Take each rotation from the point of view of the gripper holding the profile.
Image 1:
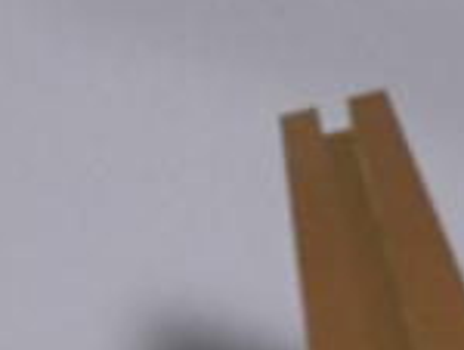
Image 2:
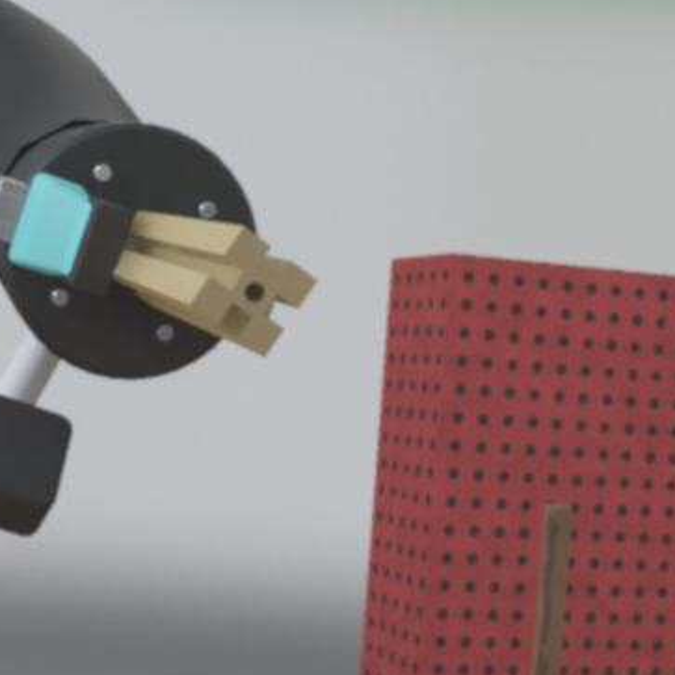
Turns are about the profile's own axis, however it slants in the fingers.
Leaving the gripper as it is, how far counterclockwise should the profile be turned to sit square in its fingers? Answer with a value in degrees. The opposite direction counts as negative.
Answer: -16

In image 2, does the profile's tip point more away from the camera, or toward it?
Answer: toward
